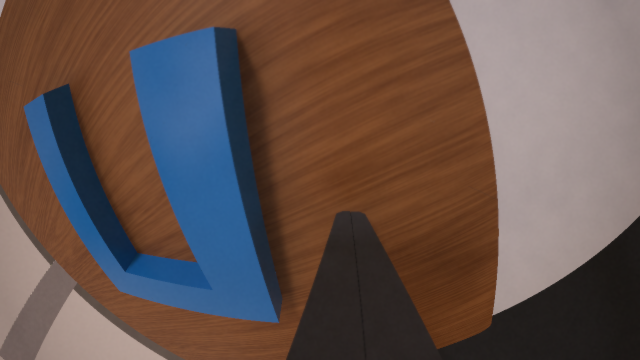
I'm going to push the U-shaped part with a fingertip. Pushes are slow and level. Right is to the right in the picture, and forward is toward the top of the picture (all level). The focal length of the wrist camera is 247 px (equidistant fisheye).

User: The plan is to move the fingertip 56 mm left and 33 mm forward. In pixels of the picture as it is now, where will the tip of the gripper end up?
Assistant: [186, 133]

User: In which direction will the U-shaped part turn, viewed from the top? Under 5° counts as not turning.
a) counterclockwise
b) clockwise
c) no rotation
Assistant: a
